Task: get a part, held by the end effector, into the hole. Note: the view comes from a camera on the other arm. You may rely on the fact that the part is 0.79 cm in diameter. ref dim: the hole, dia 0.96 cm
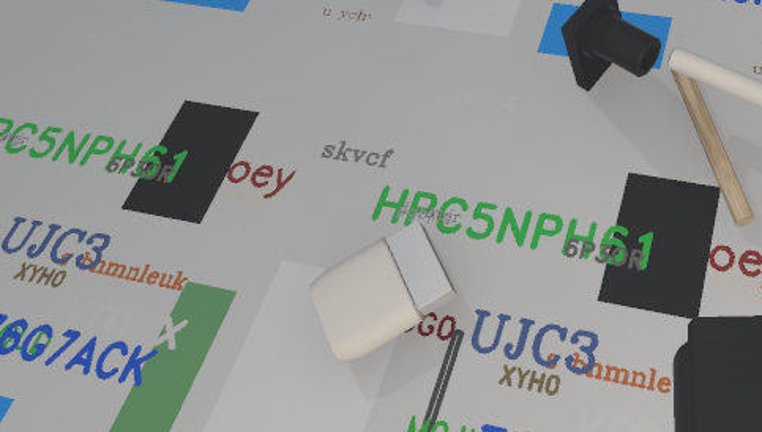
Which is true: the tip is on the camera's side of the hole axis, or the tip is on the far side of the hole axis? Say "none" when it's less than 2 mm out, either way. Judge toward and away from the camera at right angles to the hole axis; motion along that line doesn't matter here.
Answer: far side
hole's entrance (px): (649, 58)
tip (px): (672, 56)
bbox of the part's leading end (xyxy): [667, 47, 676, 65]
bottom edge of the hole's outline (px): (642, 71)
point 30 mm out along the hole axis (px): (728, 101)
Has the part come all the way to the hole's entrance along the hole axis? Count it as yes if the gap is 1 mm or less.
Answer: no
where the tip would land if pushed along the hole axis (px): (660, 50)
